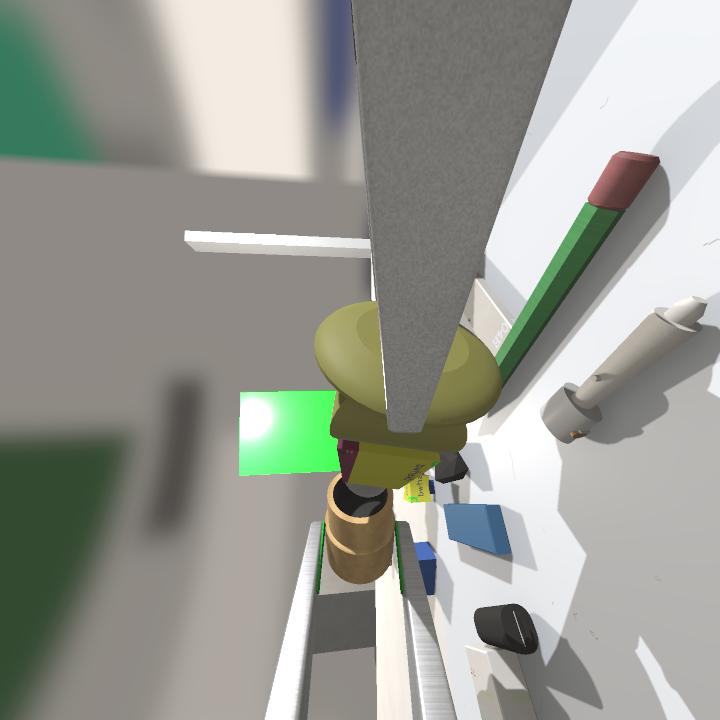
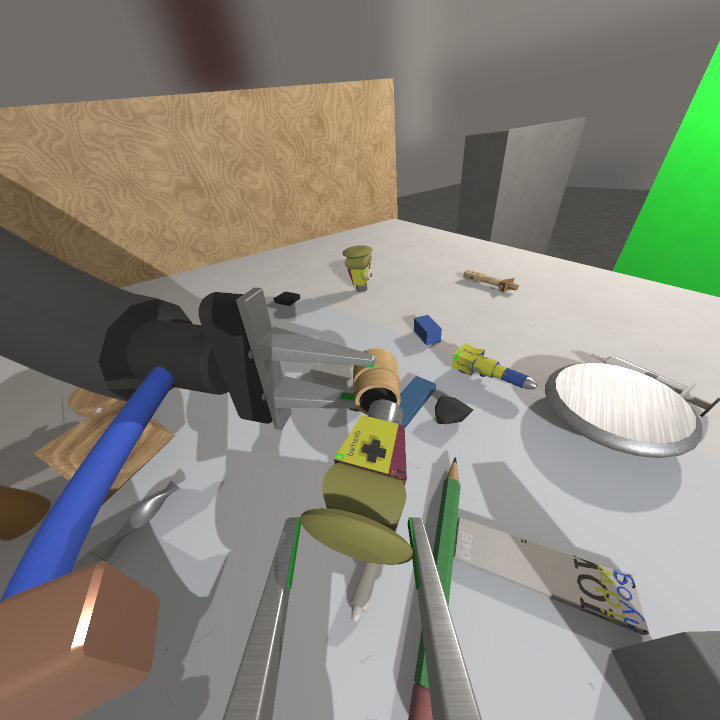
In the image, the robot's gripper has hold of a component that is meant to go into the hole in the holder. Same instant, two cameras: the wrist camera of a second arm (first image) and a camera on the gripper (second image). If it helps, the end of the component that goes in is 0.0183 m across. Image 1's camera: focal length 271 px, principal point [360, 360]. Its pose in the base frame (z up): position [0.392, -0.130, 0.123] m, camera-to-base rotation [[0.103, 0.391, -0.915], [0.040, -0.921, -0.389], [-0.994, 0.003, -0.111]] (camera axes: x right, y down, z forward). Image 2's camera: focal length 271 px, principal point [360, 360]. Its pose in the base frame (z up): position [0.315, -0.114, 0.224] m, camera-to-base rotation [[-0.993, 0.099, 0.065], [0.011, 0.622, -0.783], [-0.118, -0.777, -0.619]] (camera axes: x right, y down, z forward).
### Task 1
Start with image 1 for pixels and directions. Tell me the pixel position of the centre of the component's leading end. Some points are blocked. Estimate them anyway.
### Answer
[365, 474]
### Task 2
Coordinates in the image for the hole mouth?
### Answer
[360, 492]
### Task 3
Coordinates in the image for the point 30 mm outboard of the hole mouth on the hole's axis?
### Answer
[361, 427]
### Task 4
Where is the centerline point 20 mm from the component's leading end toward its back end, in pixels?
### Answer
[375, 445]
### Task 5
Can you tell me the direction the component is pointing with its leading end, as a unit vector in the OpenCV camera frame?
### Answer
[-0.15, 0.76, 0.63]
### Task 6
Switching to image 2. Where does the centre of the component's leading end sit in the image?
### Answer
[386, 409]
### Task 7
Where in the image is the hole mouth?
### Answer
[378, 401]
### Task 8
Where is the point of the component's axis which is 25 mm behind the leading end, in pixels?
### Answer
[376, 451]
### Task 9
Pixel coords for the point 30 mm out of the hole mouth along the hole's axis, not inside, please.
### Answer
[381, 447]
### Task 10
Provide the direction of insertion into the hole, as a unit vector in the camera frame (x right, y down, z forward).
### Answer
[-0.01, -0.60, 0.80]
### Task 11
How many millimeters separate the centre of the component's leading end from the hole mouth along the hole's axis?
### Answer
4.4 mm
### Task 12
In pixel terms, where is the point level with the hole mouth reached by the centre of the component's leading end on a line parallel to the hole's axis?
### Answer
[386, 403]
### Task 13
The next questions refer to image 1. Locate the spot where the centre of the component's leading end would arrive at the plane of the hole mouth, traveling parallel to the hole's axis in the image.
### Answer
[365, 482]
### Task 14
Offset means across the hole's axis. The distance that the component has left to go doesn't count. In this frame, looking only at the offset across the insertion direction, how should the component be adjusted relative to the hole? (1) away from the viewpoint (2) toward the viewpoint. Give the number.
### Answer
2
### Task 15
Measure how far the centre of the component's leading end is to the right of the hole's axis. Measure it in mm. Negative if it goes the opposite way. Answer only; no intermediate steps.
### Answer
+1.9
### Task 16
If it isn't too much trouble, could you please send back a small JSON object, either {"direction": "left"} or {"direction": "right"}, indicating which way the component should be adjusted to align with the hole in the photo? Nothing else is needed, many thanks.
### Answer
{"direction": "left"}
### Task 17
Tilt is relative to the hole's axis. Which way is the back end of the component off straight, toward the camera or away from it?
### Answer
Toward the camera, by 16.2°.
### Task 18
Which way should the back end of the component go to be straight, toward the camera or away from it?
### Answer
Away from the camera, by 16.2°.
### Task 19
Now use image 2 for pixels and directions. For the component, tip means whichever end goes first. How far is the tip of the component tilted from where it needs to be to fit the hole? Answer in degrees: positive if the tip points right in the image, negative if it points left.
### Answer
+17.0°
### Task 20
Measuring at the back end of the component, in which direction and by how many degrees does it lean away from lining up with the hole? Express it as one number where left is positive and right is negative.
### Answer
+17.0°
